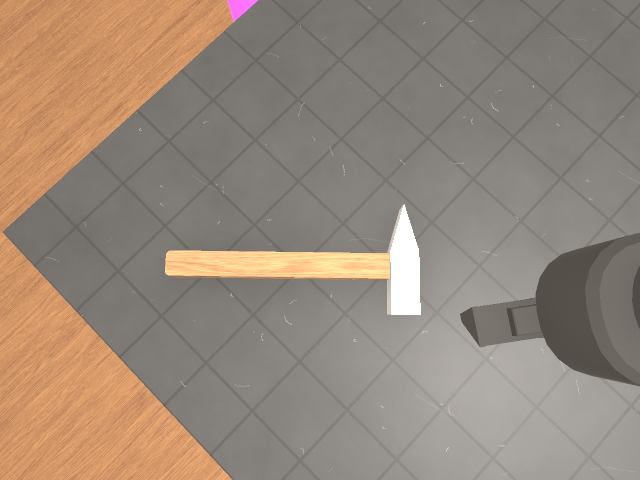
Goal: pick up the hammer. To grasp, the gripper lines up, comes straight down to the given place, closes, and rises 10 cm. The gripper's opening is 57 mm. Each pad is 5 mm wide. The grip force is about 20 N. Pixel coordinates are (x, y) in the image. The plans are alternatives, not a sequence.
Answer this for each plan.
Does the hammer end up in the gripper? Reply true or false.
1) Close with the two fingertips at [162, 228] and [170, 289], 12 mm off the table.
false
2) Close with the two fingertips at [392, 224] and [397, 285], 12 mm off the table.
false
